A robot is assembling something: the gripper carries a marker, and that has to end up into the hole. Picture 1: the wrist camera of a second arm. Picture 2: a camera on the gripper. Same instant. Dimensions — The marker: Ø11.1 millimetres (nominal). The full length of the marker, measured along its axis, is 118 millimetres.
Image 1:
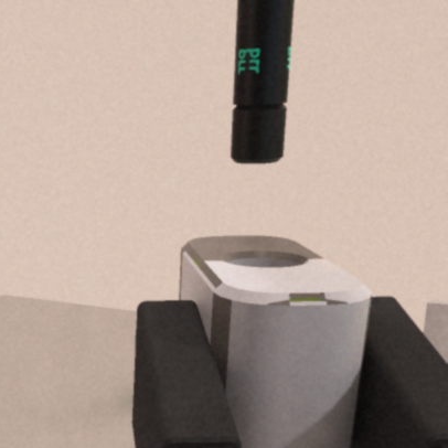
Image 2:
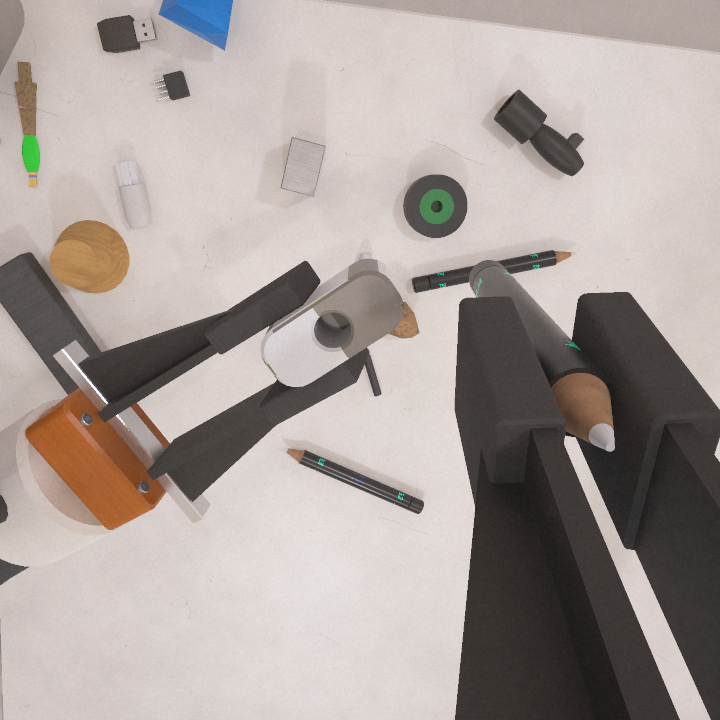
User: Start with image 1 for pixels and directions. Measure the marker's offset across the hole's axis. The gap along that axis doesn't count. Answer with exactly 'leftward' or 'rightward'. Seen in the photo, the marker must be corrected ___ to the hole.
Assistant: rightward

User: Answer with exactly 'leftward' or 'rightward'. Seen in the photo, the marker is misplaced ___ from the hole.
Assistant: leftward

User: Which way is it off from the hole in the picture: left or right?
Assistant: Left

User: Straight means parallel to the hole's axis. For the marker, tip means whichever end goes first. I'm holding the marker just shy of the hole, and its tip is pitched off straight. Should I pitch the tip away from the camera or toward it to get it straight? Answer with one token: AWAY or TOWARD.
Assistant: TOWARD

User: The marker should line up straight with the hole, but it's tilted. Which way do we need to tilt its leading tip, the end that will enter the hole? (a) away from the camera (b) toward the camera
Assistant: b

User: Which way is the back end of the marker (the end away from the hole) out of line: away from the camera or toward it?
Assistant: Toward it

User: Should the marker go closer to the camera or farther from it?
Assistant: Closer
